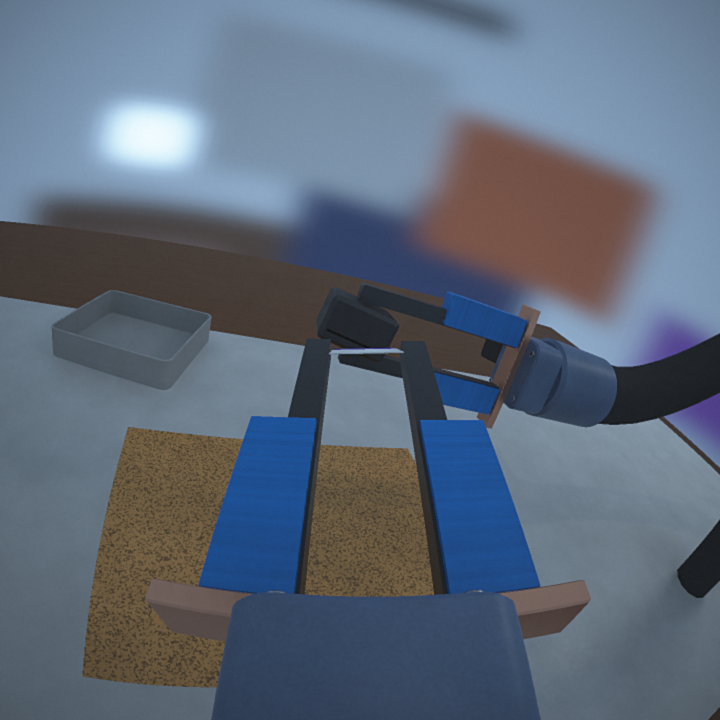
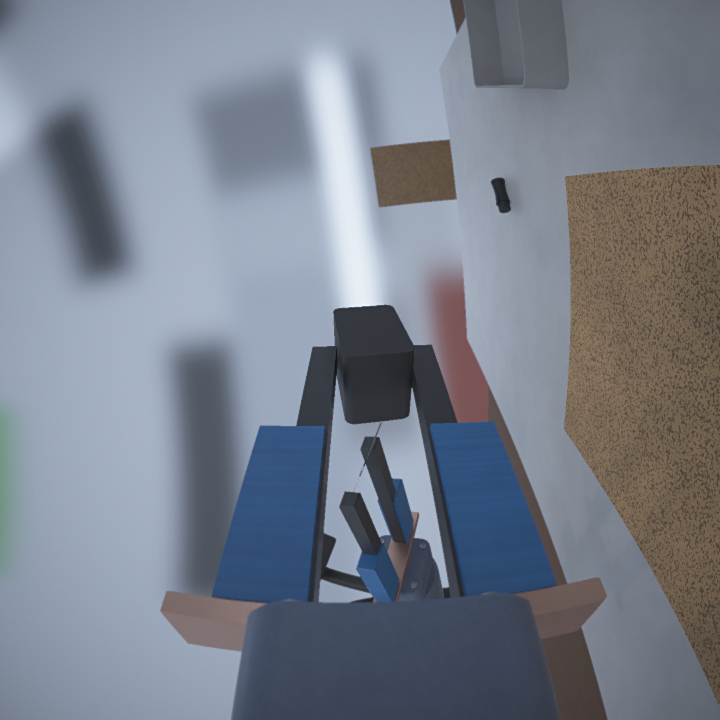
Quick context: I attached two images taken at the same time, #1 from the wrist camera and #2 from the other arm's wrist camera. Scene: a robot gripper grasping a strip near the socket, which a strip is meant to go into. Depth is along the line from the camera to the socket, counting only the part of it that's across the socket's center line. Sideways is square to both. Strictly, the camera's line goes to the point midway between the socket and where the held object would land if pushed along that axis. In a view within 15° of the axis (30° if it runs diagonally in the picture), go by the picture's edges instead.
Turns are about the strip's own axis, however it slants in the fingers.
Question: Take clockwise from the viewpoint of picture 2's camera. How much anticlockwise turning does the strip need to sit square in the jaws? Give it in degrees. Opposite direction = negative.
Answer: +2

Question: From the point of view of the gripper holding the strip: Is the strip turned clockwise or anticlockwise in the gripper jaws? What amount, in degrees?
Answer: anticlockwise, 2 degrees

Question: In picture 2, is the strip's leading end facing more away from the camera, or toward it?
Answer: toward
